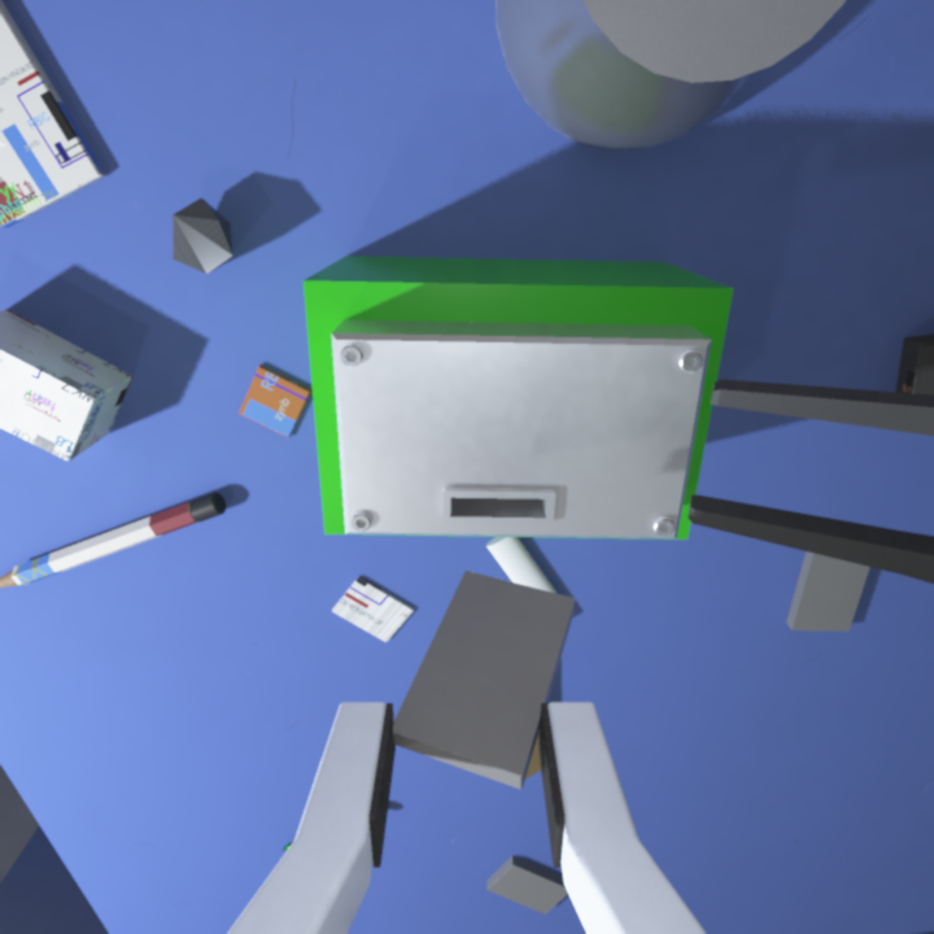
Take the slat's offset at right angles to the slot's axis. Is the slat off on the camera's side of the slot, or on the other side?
the other side
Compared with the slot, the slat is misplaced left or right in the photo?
Right
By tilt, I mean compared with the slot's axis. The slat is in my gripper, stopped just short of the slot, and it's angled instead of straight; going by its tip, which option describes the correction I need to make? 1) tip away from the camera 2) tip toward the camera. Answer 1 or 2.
1
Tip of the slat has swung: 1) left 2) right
2
